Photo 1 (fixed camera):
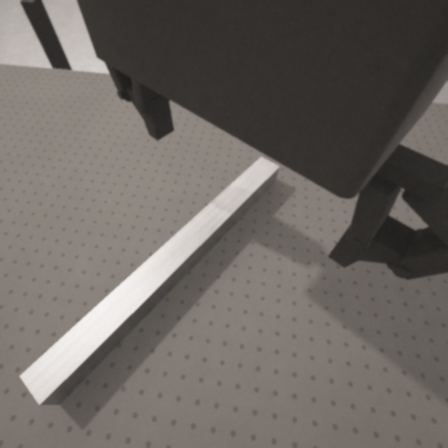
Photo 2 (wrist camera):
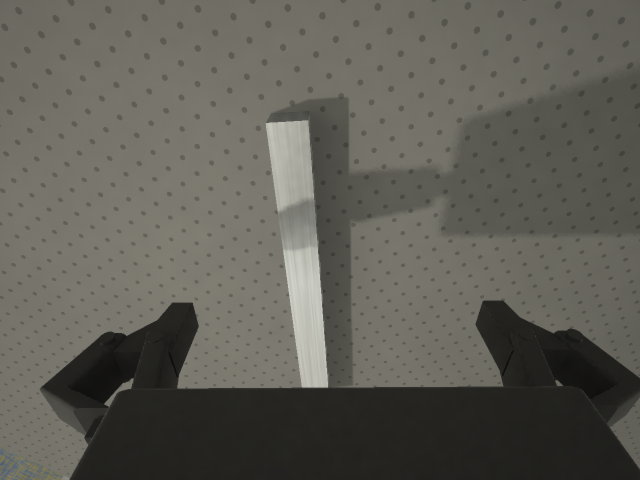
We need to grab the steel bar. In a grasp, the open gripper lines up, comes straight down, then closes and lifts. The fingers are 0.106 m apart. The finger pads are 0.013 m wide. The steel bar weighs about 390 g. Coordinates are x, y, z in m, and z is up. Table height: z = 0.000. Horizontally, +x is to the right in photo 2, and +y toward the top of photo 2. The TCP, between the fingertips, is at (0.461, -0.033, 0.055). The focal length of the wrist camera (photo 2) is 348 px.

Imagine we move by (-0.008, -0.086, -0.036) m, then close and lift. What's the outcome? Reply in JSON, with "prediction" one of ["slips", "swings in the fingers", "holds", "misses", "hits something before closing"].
{"prediction": "misses"}

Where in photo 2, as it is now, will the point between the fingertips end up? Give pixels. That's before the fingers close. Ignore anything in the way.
(317, 379)

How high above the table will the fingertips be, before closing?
0.019 m
